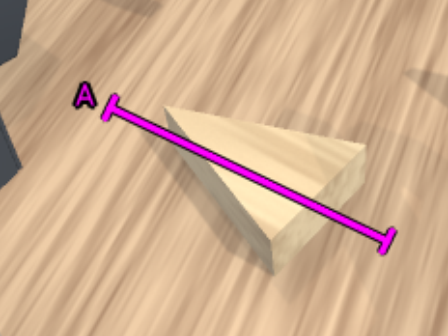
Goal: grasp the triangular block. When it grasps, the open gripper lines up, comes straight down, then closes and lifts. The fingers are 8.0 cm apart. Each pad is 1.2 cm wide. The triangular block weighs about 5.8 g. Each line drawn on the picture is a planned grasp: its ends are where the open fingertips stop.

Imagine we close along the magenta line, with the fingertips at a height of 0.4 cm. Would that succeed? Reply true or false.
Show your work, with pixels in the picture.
Open fingertips: (110, 107) and (387, 241)
Way in: clear.
The fingers overlap it by 0.8 cm from their tips.
Width at the pads: 4.6 cm
Once gripped, the pads press on it head-on.
Weight: about 5.8 g
Center of mass: (266, 179), 0.8 cm horizontally from the middle of where it's gripped
The pads can hold that.
Answer: true
